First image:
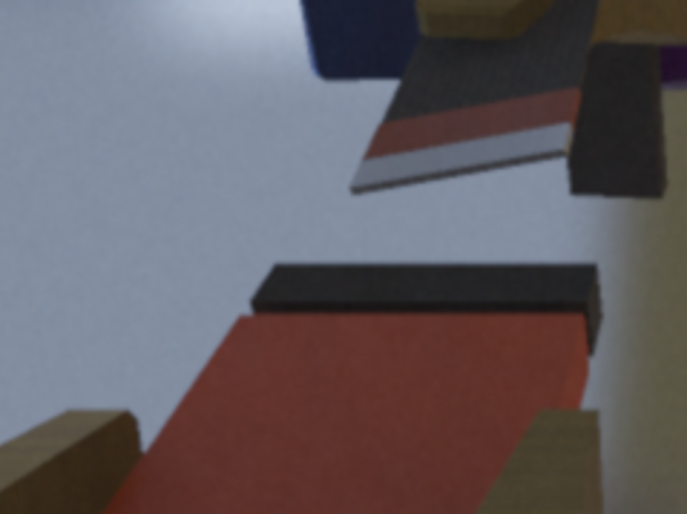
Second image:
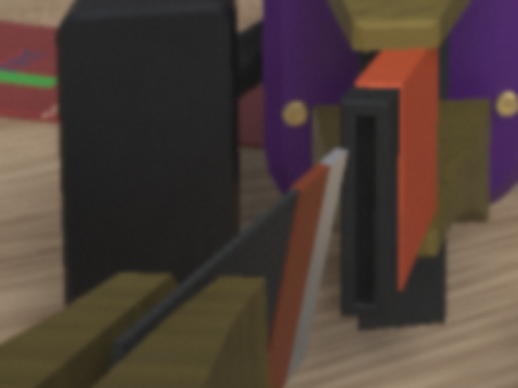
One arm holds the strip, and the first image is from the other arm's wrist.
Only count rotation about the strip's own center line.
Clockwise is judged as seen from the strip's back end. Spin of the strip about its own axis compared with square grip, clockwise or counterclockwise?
clockwise

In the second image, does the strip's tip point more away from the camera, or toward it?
away
